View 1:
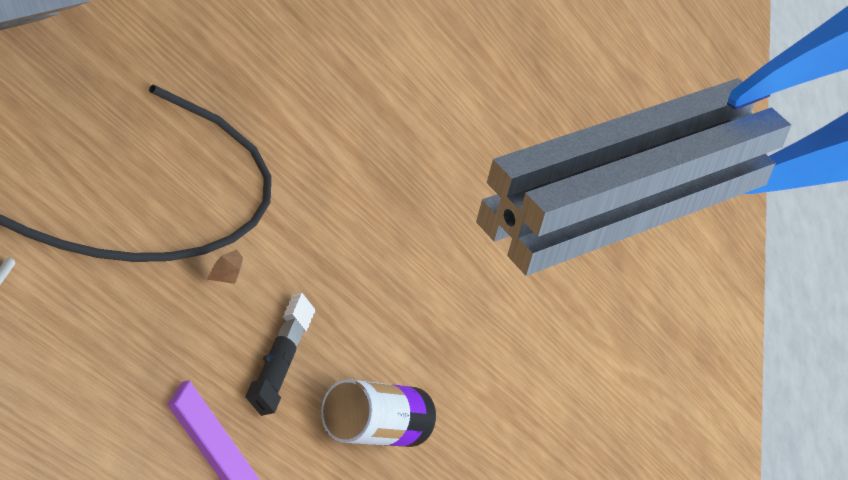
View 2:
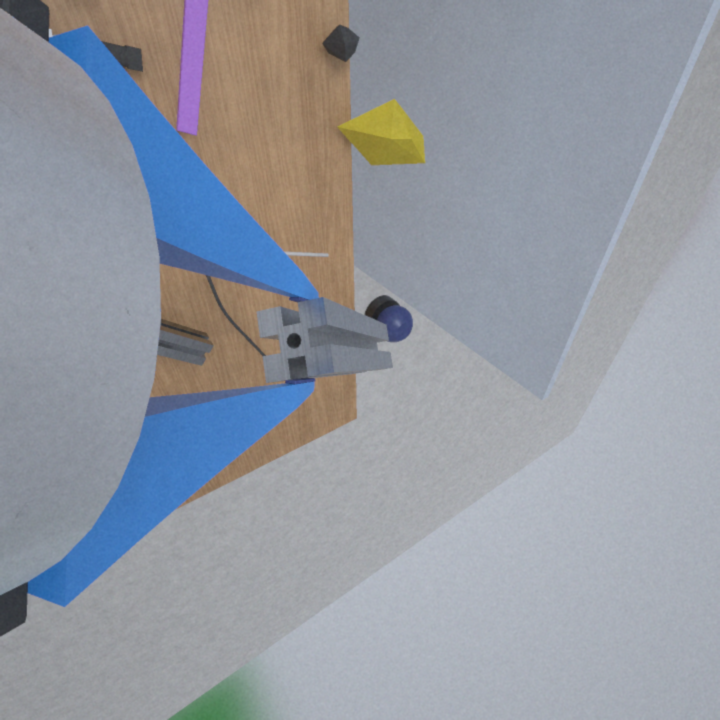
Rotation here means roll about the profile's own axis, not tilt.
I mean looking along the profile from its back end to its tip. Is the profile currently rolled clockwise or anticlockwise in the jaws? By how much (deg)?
Anticlockwise, 12°

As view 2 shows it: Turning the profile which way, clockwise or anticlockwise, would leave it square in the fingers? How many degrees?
Clockwise, 12°

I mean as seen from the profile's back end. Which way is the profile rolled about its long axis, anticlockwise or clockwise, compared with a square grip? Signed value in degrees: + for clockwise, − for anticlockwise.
-12

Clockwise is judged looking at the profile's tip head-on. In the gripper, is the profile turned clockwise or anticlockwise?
Clockwise
